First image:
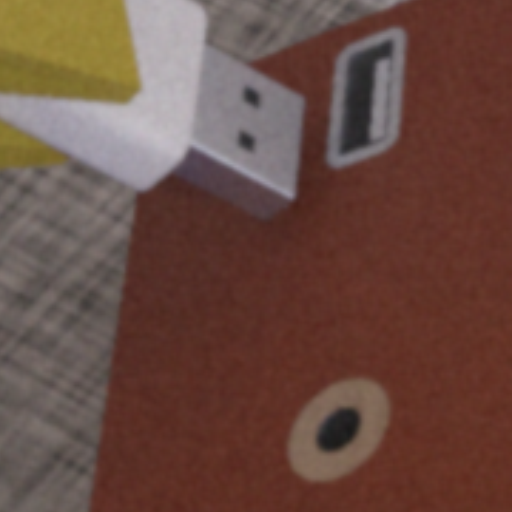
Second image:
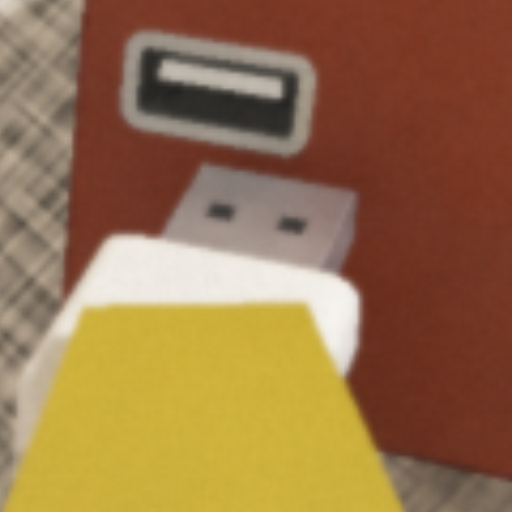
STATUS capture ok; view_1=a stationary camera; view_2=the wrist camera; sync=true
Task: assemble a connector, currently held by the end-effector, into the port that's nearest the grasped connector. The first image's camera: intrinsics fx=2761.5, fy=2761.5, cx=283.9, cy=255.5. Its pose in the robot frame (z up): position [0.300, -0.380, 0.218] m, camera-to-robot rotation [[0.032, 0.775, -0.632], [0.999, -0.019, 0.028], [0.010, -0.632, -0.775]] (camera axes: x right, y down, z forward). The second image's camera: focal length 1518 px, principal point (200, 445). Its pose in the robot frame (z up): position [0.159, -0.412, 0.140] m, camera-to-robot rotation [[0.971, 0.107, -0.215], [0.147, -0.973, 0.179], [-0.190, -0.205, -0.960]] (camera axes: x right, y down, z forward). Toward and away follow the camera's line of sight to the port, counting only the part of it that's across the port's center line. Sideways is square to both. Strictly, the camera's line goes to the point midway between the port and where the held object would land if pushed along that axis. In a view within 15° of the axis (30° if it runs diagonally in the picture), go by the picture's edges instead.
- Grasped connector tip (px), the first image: (286, 160)
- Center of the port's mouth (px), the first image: (366, 97)
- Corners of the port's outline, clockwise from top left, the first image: (347, 55), (394, 37), (386, 140), (338, 158)
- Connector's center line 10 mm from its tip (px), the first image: (194, 110)
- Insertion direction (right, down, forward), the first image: [0.55, 0.56, 0.62]
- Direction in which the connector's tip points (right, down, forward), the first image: [0.81, 0.42, 0.42]
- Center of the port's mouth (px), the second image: (216, 92)
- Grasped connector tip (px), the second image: (277, 201)
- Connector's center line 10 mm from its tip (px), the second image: (238, 278)
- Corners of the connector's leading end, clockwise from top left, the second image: (202, 162), (357, 190), (353, 240), (202, 211)
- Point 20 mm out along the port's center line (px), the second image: (125, 143)
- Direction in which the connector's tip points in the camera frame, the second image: [0.32, -0.66, 0.68]
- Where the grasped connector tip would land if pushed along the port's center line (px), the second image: (284, 195)
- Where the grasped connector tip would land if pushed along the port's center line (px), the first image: (298, 172)
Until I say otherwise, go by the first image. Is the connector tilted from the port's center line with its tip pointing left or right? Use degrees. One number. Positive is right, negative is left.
17
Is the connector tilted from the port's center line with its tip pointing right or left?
Right
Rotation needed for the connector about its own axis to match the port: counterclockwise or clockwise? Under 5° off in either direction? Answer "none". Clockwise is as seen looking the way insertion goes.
none
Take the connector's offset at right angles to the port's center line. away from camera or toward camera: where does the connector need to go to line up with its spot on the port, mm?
away from camera, 1.5 mm
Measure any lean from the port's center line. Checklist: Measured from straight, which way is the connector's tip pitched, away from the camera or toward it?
The tip is pitched 12° toward the camera.
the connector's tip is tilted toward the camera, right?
yes
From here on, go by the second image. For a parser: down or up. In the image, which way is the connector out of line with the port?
down
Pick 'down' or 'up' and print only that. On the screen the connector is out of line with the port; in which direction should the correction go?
up
